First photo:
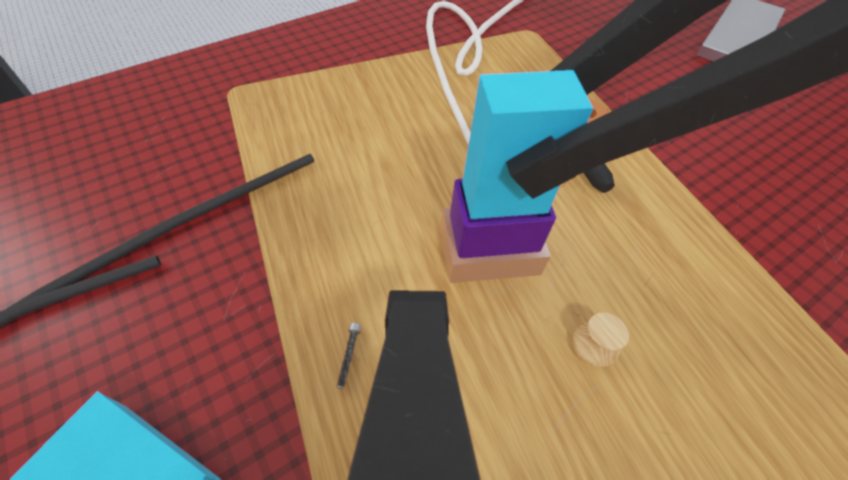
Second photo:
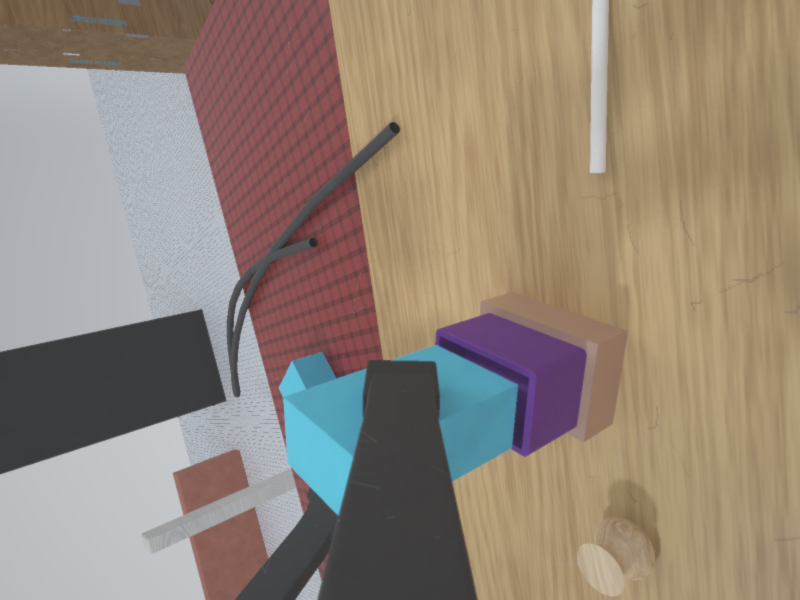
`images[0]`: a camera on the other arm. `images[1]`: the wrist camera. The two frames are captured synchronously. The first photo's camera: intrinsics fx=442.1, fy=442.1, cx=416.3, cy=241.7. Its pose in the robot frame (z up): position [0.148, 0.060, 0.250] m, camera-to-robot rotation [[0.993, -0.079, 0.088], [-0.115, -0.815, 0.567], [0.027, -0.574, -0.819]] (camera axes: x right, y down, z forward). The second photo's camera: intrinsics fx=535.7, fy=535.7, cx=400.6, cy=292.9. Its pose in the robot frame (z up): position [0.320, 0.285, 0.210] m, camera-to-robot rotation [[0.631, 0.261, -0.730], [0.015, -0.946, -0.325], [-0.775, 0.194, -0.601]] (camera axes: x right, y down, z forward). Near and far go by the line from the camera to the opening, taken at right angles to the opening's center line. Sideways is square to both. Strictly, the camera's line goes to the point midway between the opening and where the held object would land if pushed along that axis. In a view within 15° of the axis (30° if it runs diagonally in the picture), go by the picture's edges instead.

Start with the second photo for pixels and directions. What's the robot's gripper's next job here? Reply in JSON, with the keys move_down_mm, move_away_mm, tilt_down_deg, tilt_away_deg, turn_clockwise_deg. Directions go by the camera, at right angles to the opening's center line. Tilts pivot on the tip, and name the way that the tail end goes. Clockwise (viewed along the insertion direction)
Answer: {"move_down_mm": -0.4, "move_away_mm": -1.3, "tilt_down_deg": 0, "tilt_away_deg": 0, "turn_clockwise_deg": 0}
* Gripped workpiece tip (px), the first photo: (504, 197)
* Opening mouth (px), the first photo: (504, 198)
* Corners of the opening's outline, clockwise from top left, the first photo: (459, 181), (536, 176), (551, 216), (468, 222)
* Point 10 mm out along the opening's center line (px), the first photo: (508, 184)
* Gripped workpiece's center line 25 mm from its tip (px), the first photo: (514, 160)
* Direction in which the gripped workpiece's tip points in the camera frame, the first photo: [-0.03, 0.57, 0.82]
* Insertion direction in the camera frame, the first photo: [-0.03, 0.57, 0.82]
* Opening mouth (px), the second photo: (478, 389)
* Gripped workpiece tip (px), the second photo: (472, 393)
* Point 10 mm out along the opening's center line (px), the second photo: (457, 398)
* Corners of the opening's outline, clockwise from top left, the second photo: (439, 335), (529, 377), (521, 449), (436, 399)
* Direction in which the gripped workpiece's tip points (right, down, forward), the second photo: [0.78, -0.19, 0.60]
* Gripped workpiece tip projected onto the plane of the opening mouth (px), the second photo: (476, 391)
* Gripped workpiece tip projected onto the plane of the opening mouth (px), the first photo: (503, 200)
